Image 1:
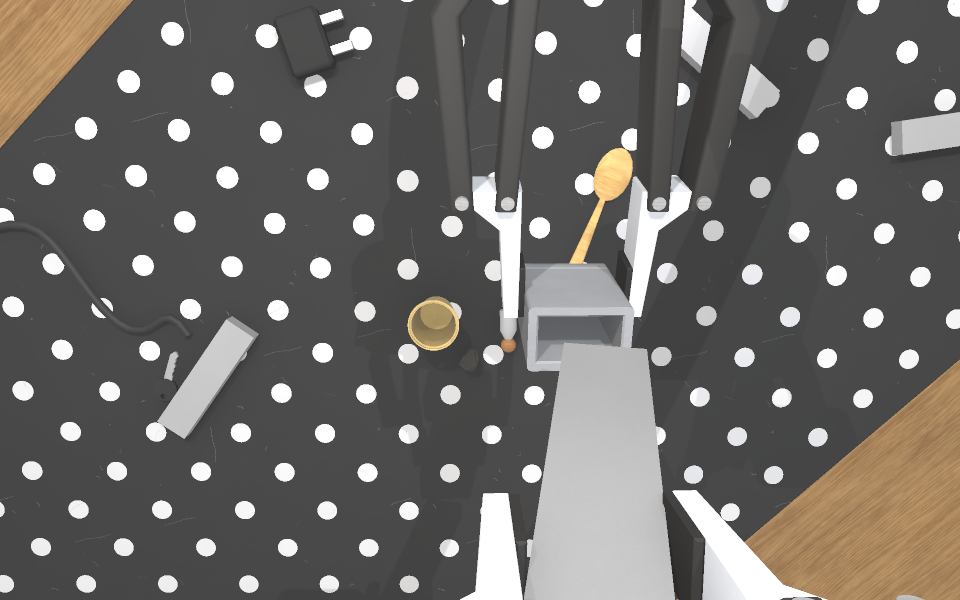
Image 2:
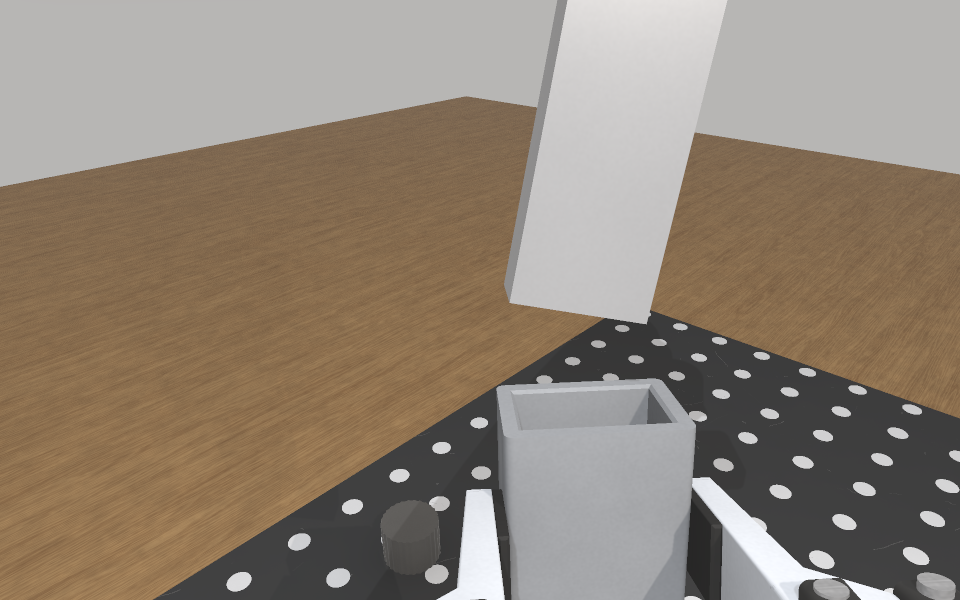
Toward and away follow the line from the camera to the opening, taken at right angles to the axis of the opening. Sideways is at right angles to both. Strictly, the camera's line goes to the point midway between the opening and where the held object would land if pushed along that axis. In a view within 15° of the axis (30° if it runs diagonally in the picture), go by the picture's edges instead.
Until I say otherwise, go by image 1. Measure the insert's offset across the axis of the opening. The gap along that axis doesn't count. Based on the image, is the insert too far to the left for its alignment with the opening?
No
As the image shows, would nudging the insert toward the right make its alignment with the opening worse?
Yes
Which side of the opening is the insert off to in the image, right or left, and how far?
Right, 4.0 mm
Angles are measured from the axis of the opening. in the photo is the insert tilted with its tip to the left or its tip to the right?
right
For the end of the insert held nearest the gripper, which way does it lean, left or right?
left
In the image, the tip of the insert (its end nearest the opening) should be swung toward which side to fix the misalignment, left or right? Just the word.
left
